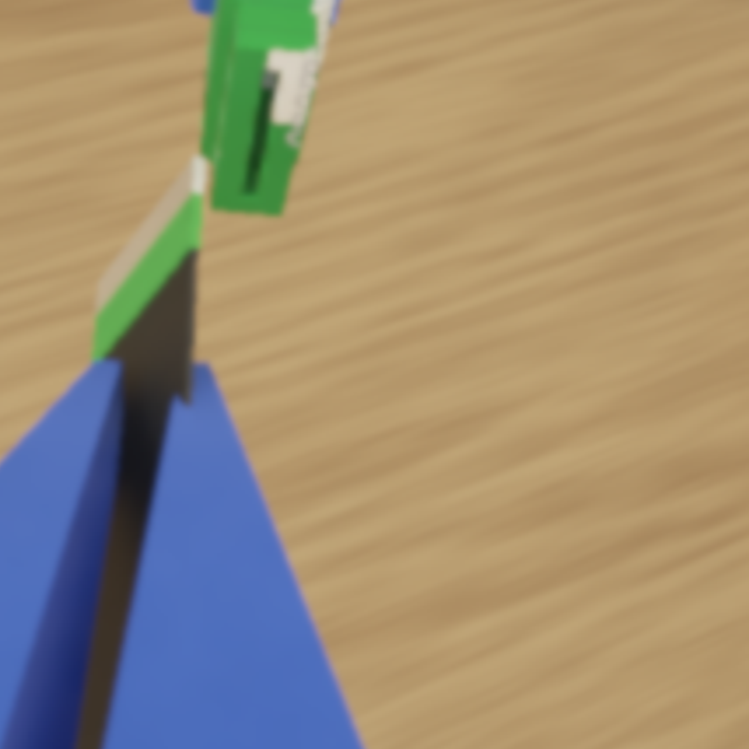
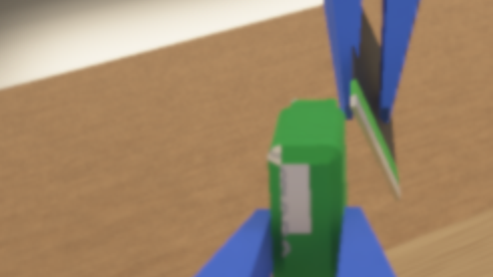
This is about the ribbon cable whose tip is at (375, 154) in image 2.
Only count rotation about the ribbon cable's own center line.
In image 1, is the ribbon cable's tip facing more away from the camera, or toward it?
away
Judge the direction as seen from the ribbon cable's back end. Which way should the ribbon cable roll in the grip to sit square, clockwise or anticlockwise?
anticlockwise
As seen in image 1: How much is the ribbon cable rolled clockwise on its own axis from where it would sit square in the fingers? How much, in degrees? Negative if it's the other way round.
28
